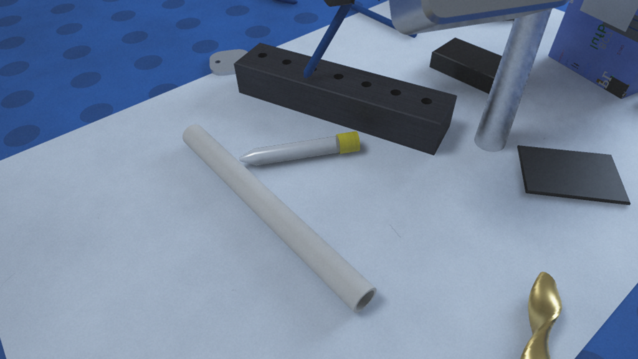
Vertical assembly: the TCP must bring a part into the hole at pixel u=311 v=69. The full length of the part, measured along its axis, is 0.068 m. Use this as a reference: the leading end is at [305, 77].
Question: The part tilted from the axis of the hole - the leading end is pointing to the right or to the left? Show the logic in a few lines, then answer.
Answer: Leading end at [305, 77]
30 mm back along its center line: [332, 30]
If it were straight, that would be at [302, 27]
The difference has a component of 30.0 px to the right
At about 1.92 px/mm, that's 30.0 / 1.92 = 15.6 mm
Its back end leans asin(15.6 / 30) = 31° that way, so its leading end points to the left
Answer: Left
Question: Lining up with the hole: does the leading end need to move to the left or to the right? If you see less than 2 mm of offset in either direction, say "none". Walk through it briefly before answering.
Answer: Leading end at [305, 77], hole at [311, 69]
Gap along the axis ≈ 1.9 mm
Pushed straight in, it lands at [305, 80]
Its miss has a component of 7.3 px to the left
Scale that way ≈ 1.74 px/mm
Offset = 7.3 / 1.74 = 4.2 mm
Answer: Right
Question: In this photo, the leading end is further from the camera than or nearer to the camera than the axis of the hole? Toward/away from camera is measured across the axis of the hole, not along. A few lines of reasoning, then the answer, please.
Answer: Leading end at [305, 77], hole at [311, 69]
Gap along the axis ≈ 1.9 mm
Pushed straight in, it lands at [305, 80]
Its miss has a component of 10.9 px nearer to the camera
Scale that way ≈ 0.96 px/mm
Offset = 10.9 / 0.96 = 11.4 mm
Answer: Nearer
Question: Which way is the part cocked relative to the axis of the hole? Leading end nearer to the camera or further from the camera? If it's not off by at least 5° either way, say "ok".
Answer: Nearer
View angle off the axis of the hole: 58°
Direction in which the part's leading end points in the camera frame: [-0.49, 0.71, 0.50]
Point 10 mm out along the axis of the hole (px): [311, 53]
